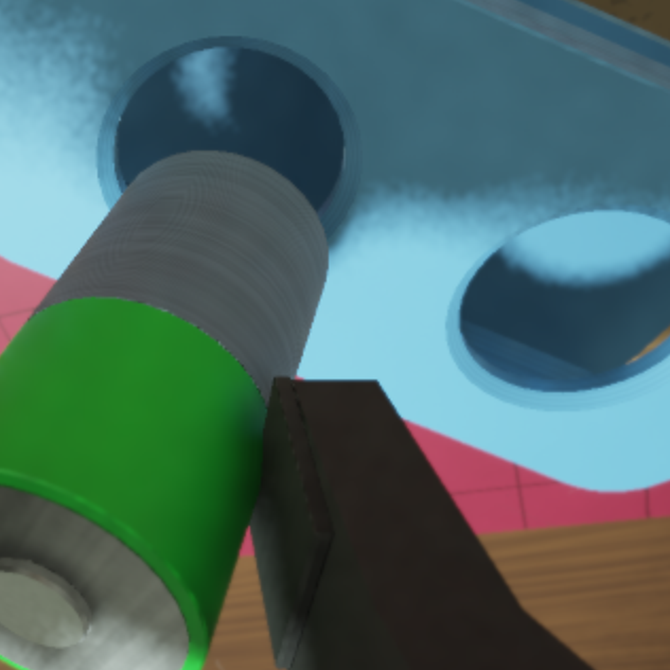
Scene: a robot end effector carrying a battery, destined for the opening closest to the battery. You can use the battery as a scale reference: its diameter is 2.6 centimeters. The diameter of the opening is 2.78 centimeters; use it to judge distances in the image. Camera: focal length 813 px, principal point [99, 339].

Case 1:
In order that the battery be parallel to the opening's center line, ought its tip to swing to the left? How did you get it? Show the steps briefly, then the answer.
Tip at [217, 251]
50 mm back along its center line: [37, 596]
If it were straight, that would be at [162, 622]
The difference has a component of 129.0 px to the left
At about 13.75 px/mm, that's 129.0 / 13.75 = 9.4 mm
Its back end leans asin(9.4 / 50) = 11° that way, so its tip points to the right
Answer: Yes
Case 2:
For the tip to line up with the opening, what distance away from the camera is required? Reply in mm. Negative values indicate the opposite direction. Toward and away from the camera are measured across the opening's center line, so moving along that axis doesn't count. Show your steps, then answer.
Tip at [217, 251], opening at [224, 169]
Gap along the axis ≈ 7.1 mm
Pushed straight in, it lands at [221, 221]
Its miss has a component of 52.0 px further from the camera
Scale that way ≈ 7.34 px/mm
Offset = 52.0 / 7.34 = 7.1 mm
Answer: -7.1
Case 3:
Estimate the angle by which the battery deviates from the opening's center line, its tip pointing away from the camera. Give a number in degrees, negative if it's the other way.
-1
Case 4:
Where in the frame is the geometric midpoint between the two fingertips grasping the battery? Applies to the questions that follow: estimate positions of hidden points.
[86, 448]
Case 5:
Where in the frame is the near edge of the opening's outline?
[242, 53]
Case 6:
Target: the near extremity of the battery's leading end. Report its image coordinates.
[232, 151]
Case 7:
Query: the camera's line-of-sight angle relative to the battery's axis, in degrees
35 deg
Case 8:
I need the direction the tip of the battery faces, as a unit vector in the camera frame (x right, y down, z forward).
[0.37, -0.59, 0.72]
